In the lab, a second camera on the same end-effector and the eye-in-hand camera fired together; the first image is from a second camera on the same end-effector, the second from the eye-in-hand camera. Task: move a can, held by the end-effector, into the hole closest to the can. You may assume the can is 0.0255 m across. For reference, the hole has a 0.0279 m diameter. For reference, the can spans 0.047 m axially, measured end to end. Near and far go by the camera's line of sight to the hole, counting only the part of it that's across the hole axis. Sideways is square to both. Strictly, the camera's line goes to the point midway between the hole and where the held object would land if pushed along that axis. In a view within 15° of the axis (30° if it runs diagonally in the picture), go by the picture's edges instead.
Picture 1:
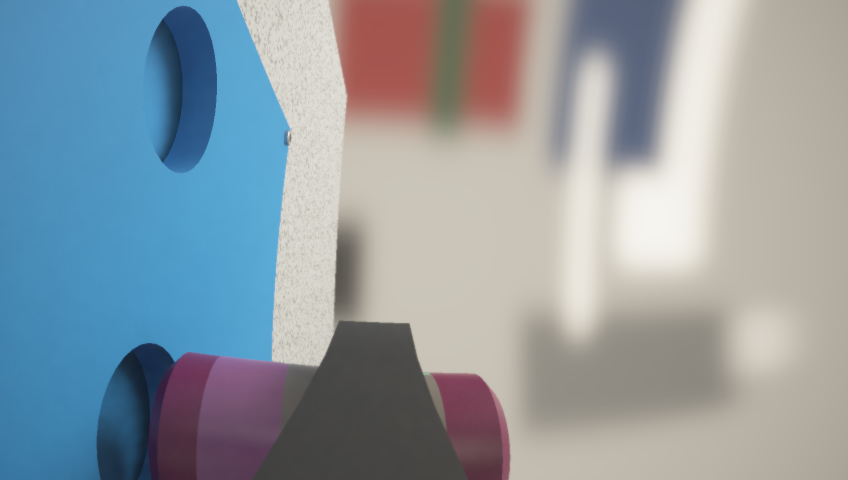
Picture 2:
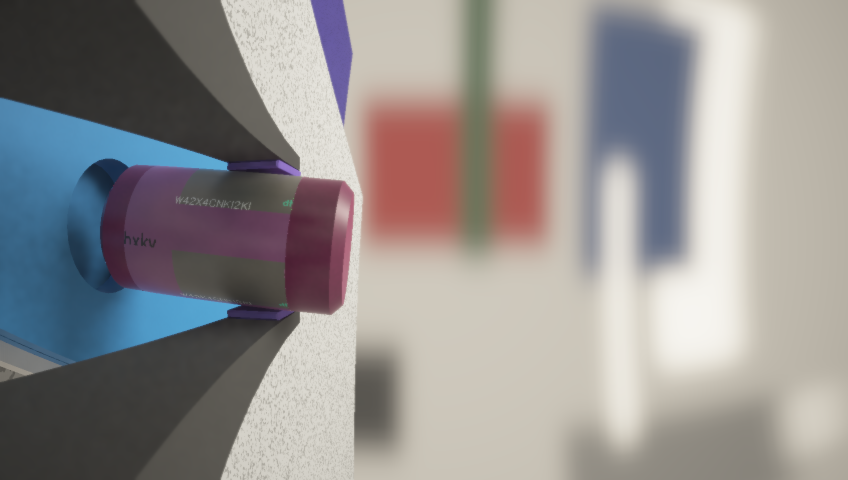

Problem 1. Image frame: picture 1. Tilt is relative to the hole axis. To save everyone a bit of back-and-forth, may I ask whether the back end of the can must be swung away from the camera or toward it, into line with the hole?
Toward

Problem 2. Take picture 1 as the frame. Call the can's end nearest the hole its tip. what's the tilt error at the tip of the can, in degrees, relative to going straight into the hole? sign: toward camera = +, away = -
+9°

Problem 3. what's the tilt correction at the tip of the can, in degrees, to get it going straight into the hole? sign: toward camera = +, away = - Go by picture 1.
-9°

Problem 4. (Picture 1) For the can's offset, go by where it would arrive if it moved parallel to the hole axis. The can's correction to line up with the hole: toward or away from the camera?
Toward

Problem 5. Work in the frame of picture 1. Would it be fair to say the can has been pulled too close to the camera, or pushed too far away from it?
pushed

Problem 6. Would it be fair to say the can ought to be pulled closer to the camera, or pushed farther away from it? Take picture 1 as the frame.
pulled

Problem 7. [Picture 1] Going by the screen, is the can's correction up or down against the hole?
The correction is down on the screen.
